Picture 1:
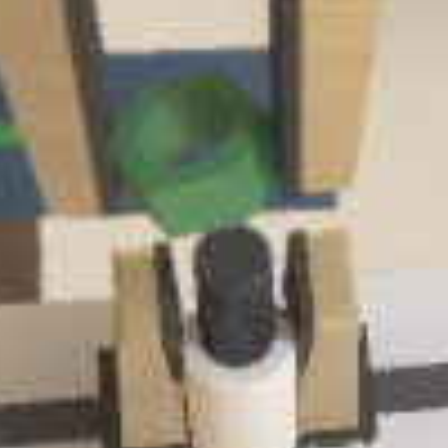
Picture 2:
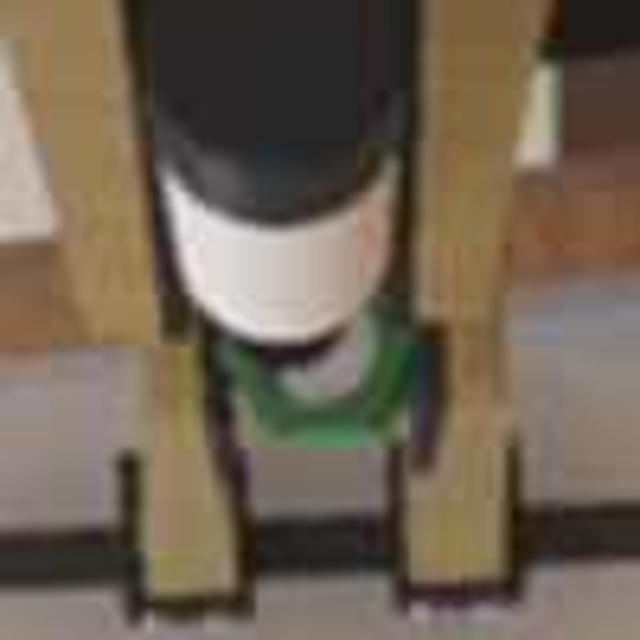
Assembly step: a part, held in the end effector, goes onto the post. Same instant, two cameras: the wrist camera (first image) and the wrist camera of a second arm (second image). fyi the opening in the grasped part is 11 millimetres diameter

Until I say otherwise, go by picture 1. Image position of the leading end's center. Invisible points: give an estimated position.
[207, 179]
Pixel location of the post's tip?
[232, 254]
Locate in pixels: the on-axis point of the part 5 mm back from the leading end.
[194, 150]
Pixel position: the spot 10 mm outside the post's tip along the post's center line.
[228, 205]
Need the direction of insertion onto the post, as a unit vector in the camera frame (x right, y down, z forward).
[0.07, 0.56, 0.83]
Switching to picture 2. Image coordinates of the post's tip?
[287, 315]
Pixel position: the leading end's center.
[313, 342]
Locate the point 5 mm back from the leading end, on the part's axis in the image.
[325, 350]
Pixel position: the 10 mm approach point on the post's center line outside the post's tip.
[288, 346]
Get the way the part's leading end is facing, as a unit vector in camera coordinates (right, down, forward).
[-0.25, -0.10, -0.96]
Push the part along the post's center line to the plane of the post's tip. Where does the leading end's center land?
[312, 299]
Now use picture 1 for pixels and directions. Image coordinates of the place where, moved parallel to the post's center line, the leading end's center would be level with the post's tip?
[213, 247]
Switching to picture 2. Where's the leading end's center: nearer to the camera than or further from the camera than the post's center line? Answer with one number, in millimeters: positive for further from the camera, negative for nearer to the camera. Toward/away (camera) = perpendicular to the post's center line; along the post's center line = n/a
+1
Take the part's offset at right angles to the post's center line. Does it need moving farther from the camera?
No.
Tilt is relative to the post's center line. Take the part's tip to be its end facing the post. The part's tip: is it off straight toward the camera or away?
Toward, by 6°.
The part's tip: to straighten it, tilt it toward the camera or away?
Away, by 6°.
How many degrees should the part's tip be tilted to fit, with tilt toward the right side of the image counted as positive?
13°
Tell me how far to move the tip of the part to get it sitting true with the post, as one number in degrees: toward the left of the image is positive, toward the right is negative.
-13°
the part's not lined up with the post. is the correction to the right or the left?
to the left
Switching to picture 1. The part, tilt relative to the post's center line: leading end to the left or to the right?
right
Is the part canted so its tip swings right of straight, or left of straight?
Right
